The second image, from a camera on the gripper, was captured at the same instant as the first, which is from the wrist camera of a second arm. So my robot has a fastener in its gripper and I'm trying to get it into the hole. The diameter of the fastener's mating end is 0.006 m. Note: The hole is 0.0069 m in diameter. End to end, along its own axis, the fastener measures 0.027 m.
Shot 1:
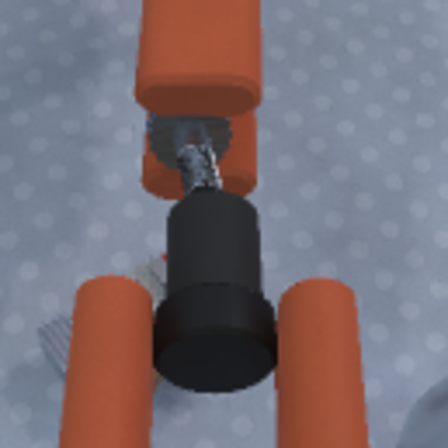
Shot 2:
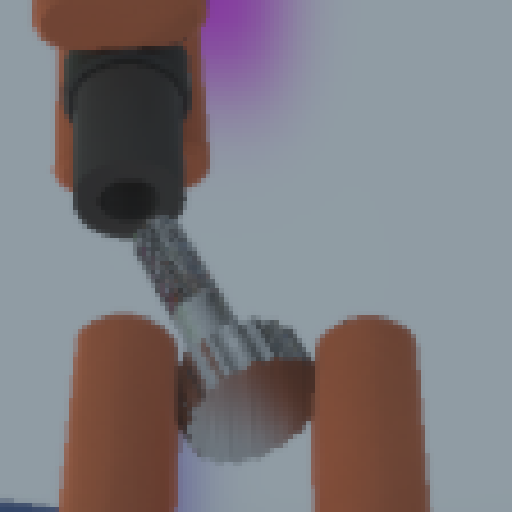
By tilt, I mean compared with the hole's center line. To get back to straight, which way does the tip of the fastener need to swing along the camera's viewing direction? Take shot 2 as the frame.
Toward the camera
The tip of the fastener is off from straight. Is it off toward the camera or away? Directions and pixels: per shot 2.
away
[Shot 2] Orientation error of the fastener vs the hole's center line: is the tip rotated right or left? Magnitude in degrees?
Left, 18.5°
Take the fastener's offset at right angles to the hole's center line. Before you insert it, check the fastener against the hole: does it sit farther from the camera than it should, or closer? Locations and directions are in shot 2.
Closer
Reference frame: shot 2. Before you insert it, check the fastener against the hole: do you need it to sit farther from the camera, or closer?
Farther
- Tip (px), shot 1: (205, 199)
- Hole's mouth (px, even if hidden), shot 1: (213, 221)
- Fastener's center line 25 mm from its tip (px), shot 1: (188, 127)
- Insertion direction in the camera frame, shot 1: [0.02, 0.76, -0.66]
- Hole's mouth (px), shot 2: (129, 200)
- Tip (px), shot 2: (157, 237)
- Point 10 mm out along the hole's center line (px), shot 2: (130, 267)
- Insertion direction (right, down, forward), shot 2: [-0.08, -0.75, 0.65]
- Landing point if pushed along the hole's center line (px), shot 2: (155, 192)
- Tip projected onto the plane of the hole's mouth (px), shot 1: (205, 234)
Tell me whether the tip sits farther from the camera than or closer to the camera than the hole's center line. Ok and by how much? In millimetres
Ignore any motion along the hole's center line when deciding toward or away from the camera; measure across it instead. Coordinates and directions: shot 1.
Farther, 3.0 mm
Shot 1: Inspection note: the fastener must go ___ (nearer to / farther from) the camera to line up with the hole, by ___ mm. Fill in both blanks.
Nearer to, 3.0 mm
